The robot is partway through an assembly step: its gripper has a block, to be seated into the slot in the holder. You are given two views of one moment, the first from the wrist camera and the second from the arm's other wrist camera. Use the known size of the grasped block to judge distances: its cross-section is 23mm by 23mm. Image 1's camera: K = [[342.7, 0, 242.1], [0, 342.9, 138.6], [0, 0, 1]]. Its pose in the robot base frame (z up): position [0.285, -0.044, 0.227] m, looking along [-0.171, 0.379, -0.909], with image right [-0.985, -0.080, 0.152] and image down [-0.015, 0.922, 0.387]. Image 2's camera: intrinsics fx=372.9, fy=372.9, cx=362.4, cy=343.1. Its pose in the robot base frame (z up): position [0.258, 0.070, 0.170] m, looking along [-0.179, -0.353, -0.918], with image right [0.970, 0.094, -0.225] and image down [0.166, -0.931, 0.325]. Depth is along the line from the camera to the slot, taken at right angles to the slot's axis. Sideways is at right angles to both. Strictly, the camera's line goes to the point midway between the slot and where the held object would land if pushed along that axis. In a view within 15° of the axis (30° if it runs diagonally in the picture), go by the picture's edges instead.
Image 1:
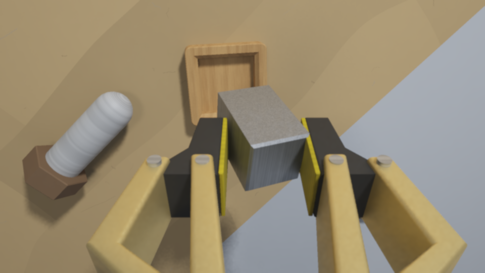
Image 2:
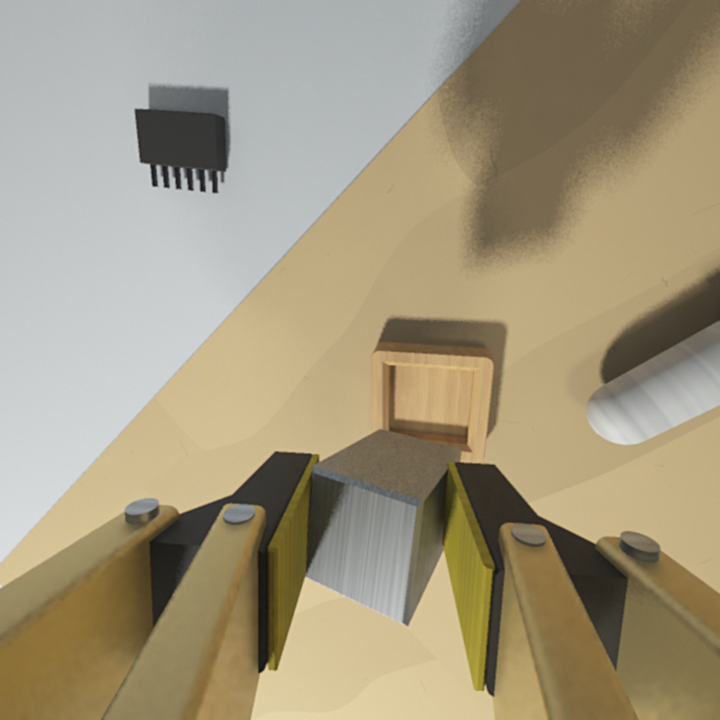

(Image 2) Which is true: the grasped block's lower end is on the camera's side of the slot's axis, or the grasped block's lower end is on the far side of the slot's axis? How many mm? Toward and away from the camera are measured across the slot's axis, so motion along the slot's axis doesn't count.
camera's side, 0.3 mm

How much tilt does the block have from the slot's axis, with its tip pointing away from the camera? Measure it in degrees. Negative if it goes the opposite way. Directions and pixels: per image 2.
+17

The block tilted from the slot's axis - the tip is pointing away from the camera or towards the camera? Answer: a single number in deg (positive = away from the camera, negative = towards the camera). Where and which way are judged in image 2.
+17
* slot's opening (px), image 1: (228, 86)
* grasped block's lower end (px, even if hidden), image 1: (241, 110)
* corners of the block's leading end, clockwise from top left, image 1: (219, 92), (265, 86), (260, 125), (217, 132)
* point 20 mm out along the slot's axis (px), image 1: (232, 96)
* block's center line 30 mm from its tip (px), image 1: (270, 153)
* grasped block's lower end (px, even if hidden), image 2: (414, 478)
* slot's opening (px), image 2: (428, 407)
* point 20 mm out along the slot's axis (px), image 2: (424, 437)
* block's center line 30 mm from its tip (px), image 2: (369, 528)
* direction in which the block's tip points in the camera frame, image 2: [0.43, -0.01, 0.90]
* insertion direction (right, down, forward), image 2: [0.23, -0.33, 0.92]
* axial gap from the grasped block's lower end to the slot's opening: 41.1 mm
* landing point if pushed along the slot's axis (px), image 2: (425, 406)
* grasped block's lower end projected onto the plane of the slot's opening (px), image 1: (230, 86)
